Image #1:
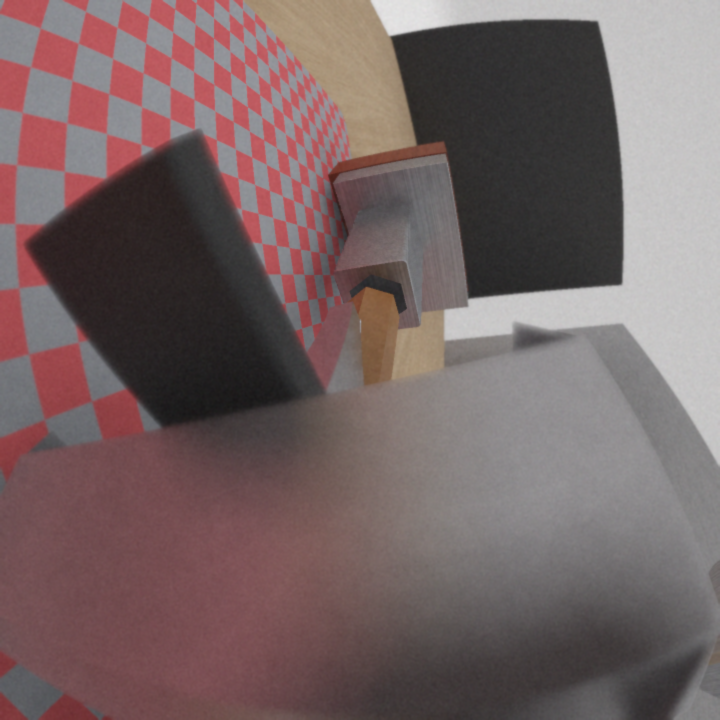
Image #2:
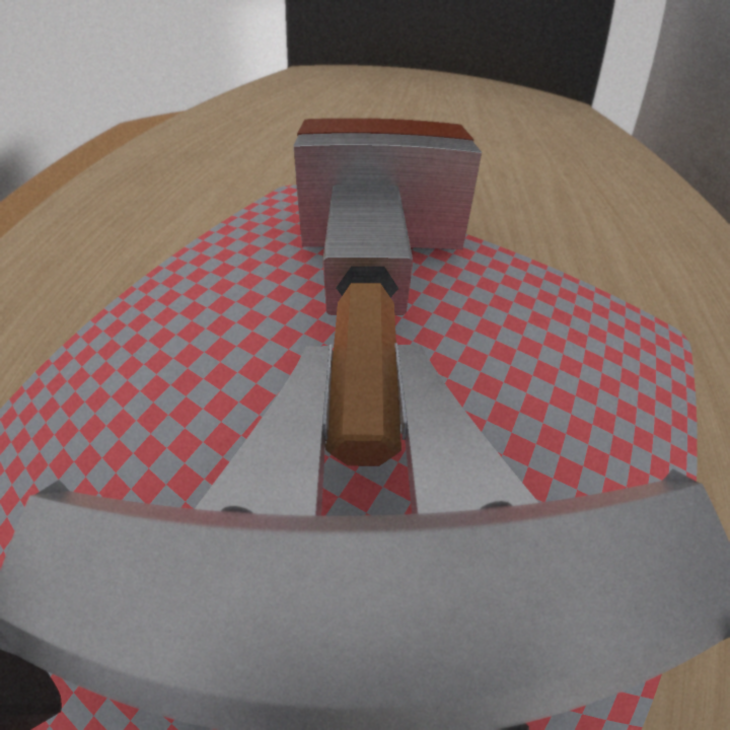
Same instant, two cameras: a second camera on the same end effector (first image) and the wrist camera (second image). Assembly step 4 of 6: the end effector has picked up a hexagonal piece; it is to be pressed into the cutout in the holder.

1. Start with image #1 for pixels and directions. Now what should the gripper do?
Shift the hexagonal piece 1.0 mm to the right. Then guide it straight in.

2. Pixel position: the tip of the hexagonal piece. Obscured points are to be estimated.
(373, 307)

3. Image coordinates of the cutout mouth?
(378, 299)

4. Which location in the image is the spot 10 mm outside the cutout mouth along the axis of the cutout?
(374, 318)

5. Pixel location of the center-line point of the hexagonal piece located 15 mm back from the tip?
(367, 337)

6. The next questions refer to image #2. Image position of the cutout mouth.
(367, 288)

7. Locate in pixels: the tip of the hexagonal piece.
(365, 300)

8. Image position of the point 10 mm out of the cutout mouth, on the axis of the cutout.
(367, 309)

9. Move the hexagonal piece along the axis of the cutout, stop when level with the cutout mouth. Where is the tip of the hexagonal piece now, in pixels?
(365, 290)

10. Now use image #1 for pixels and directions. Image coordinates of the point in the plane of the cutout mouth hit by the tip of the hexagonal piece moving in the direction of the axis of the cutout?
(375, 299)
